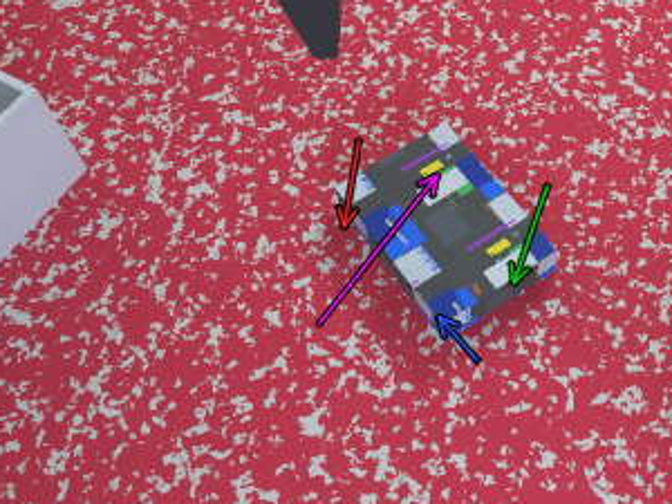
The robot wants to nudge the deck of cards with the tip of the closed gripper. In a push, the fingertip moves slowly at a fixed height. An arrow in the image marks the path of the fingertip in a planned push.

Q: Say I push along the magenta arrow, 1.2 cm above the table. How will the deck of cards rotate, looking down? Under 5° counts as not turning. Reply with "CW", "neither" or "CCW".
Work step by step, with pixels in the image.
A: The push goes from (319, 323) to (436, 175).
In the image, it goes mostly up.
The center of mass is at (445, 228). Projected to the push's height, it's at (444, 224).
The push's line passes left of the center of mass.
Pushing up, left of the center of mass, turns it clockwise.
Answer: CW
